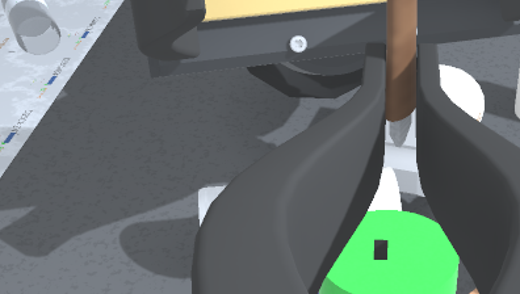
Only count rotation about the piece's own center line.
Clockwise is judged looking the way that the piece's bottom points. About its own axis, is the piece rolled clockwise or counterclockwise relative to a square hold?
clockwise
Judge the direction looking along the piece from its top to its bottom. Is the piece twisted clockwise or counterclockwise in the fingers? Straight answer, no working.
clockwise
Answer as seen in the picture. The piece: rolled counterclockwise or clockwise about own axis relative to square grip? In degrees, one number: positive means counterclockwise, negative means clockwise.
-22
